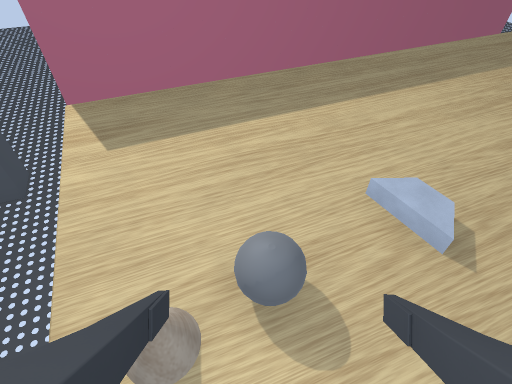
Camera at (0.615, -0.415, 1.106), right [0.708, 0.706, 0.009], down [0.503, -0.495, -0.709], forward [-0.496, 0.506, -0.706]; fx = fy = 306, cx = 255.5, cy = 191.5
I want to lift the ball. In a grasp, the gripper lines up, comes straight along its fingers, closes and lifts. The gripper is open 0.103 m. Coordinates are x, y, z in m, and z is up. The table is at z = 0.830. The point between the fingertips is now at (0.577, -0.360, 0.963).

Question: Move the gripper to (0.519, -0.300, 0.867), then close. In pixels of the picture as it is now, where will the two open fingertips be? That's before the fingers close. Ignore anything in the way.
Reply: (210, 262) and (325, 264)

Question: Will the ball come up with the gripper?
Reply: Yes

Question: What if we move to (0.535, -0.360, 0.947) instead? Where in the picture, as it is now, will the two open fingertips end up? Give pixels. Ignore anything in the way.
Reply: (134, 266) and (309, 269)

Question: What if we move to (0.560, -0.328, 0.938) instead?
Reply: (205, 266) and (371, 269)

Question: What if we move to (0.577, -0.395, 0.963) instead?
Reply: (100, 358) and (342, 363)

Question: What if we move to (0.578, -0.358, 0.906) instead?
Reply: (192, 343) and (360, 346)
